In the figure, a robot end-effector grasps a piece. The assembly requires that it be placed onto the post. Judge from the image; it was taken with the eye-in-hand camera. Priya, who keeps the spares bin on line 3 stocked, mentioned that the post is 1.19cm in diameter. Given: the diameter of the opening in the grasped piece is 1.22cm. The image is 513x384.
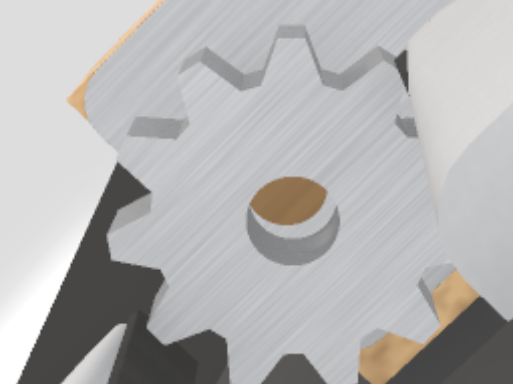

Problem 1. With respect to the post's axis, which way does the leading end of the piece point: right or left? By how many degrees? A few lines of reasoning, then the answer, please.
Leading end at (292, 196)
10 mm back along its center line: (292, 222)
If it were straight, that would be at (292, 222)
The difference has a component of 0.1 px left
At about 7.75 px/mm, that's 0.1 / 7.75 = 0.0 mm
Its rear end leans asin(0.0 / 10) = 0° that way
Answer: 0°
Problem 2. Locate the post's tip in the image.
(286, 185)
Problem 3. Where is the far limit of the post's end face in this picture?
(286, 225)
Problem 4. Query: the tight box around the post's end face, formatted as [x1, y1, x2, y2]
[244, 145, 327, 225]
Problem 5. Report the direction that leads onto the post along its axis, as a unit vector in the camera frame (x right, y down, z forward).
[0.00, -0.17, 0.98]
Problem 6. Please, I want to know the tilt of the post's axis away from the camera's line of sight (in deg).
18°
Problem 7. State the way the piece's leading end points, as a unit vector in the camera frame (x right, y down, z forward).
[0.00, -0.17, 0.98]
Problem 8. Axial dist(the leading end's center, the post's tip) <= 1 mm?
no
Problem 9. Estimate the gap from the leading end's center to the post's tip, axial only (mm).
4.9 mm
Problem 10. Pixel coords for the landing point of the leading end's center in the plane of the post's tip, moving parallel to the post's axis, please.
(292, 185)
